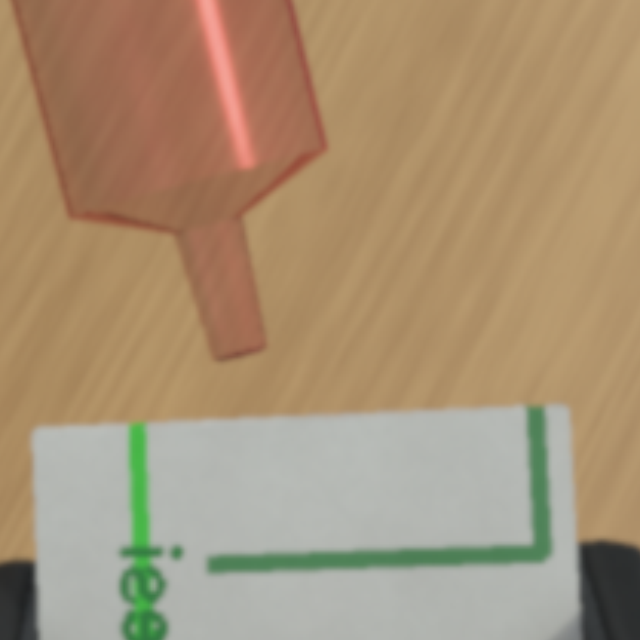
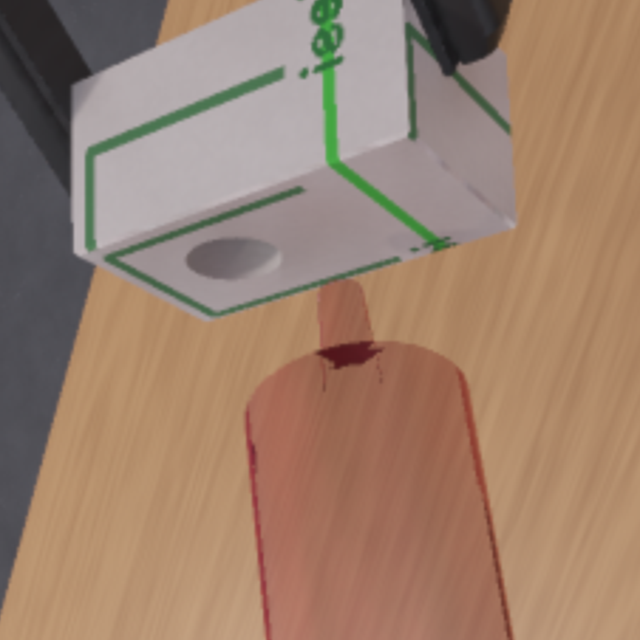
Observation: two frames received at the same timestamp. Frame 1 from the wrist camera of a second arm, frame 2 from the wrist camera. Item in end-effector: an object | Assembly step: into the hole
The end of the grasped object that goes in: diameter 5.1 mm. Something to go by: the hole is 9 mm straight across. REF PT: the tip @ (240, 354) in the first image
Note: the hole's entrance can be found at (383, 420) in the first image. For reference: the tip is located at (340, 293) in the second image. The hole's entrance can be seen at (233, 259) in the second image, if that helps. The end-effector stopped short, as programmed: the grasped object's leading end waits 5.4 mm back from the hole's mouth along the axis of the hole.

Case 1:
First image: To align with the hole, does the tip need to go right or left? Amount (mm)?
Right, 10.1 mm
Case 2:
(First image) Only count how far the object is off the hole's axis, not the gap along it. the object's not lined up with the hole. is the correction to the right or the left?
to the right
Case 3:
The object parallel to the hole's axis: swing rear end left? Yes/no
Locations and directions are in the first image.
No
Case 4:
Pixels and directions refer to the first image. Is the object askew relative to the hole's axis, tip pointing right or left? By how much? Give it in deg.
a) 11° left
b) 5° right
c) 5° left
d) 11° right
d
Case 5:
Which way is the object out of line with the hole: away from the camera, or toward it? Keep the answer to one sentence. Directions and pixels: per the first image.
It is out of line away from the camera.
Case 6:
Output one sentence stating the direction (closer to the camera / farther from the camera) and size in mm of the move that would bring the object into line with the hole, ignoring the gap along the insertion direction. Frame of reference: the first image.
Move it 2.0 mm closer to the camera.
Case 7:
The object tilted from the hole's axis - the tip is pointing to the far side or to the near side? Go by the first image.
Far side
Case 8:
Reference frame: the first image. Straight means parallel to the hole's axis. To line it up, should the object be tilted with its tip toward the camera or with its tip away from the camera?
Tilt it 11° with its tip toward the camera.
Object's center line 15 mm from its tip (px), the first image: (189, 154)
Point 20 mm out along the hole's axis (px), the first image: (371, 142)
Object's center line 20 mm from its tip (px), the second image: (366, 483)
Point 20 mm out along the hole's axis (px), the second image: (239, 465)
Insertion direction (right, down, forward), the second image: [-0.03, -0.99, 0.15]
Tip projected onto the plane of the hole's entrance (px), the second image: (337, 237)
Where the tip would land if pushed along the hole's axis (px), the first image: (243, 427)
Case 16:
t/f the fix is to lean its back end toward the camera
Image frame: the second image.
false
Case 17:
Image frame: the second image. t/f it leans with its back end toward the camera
true
